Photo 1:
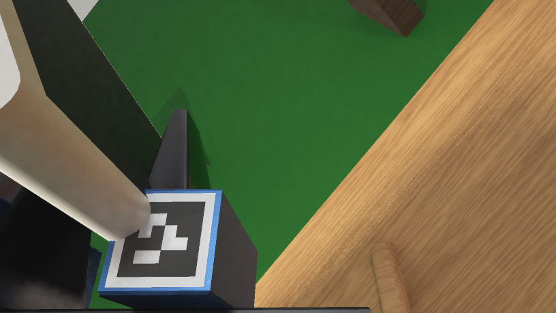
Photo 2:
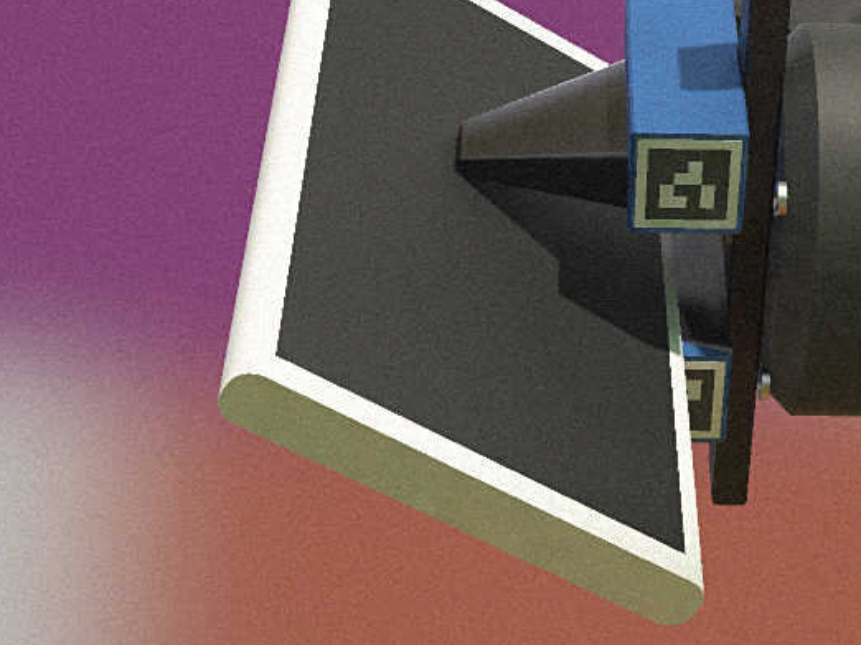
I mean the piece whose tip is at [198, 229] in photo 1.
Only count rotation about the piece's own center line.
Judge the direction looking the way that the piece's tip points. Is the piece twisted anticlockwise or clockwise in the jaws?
anticlockwise
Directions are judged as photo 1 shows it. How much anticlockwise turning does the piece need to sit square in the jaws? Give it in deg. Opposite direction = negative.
-32
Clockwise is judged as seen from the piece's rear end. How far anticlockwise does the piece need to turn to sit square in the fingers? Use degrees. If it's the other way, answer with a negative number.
-32
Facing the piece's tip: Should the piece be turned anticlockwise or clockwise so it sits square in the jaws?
anticlockwise
